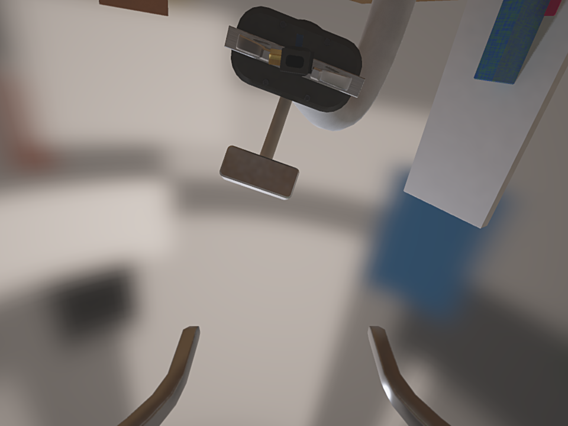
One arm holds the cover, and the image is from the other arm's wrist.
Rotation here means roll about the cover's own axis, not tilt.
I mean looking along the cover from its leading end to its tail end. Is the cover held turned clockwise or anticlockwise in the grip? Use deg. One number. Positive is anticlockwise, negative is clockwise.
+12

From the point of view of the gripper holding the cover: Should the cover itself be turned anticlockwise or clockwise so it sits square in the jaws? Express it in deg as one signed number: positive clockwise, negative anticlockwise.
-12
